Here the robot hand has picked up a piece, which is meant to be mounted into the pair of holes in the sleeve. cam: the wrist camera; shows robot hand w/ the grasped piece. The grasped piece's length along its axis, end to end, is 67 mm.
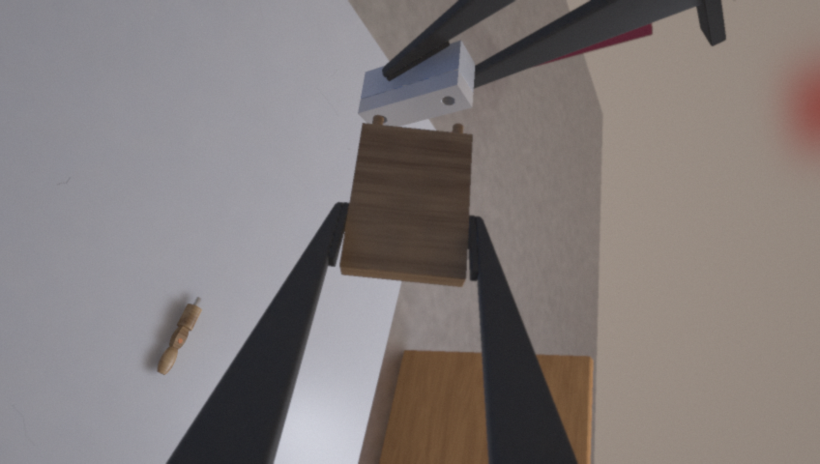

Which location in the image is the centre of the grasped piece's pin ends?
[418, 121]
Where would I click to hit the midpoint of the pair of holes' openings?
[413, 110]
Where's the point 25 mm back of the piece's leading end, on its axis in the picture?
[412, 173]
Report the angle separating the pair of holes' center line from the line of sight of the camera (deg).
52
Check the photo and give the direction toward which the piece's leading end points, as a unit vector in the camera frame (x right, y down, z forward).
[0.09, -0.90, 0.43]
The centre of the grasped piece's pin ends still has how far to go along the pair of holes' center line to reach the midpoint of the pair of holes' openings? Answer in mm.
8.2 mm
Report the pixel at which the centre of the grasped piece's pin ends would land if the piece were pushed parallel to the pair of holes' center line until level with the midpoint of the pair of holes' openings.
[420, 105]
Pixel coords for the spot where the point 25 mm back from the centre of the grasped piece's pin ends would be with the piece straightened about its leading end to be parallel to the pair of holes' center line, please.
[412, 173]
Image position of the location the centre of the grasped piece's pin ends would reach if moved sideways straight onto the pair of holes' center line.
[411, 126]
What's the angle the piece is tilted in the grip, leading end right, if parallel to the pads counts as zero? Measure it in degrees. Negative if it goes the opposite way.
0
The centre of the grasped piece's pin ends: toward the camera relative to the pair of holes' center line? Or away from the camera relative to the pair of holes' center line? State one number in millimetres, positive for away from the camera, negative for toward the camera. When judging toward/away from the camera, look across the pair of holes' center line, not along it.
-3.9
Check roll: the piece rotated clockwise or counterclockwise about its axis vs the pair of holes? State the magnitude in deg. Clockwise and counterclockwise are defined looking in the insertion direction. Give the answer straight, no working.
32 deg clockwise
